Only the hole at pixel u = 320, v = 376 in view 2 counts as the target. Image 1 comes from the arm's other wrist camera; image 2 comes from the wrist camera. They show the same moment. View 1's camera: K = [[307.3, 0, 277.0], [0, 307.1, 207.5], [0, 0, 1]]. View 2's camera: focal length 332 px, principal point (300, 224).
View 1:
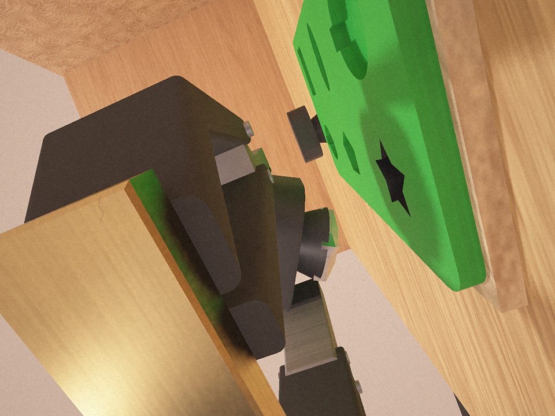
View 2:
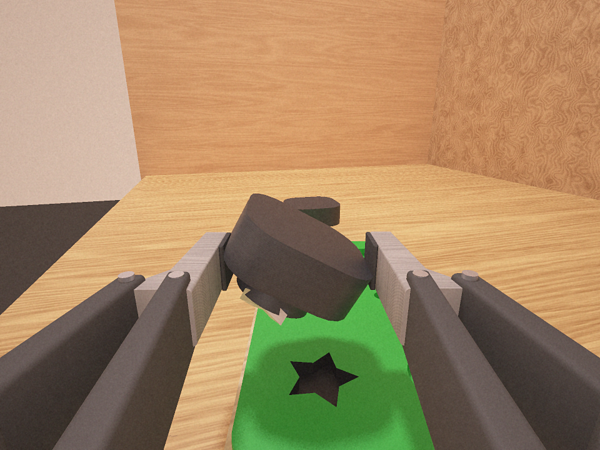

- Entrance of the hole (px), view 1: (391, 179)
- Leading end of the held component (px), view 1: (335, 245)
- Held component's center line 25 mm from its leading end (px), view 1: (284, 239)
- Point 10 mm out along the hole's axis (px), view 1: (368, 188)
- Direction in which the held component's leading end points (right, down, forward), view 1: [0.99, 0.11, 0.04]
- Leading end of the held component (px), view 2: (265, 305)
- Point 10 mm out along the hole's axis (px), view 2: (320, 358)
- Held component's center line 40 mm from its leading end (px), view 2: (308, 234)
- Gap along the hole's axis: 31 mm
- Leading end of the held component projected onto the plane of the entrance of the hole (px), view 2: (268, 360)
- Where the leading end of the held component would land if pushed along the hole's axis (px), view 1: (398, 222)
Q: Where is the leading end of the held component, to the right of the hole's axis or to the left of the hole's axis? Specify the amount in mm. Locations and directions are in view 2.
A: Left, 25 mm
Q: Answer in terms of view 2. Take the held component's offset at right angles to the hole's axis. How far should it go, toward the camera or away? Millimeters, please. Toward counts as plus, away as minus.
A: +11 mm
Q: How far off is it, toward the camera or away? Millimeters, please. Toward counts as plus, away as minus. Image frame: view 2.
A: -11 mm
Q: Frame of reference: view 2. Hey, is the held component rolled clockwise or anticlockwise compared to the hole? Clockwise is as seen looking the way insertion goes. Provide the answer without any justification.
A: Anticlockwise
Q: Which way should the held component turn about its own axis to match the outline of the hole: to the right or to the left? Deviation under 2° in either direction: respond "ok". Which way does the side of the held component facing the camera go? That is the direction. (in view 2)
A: Left
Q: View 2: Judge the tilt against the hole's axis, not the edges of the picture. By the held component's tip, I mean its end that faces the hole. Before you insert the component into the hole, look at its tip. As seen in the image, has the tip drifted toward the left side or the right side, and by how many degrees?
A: The left side, 29 degrees
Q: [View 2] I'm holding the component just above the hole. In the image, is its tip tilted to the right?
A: No
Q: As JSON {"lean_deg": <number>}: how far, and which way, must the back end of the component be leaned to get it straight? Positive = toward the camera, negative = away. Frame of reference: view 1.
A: {"lean_deg": -12}
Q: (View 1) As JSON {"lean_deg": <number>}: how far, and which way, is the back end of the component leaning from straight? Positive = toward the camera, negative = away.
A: {"lean_deg": 12}
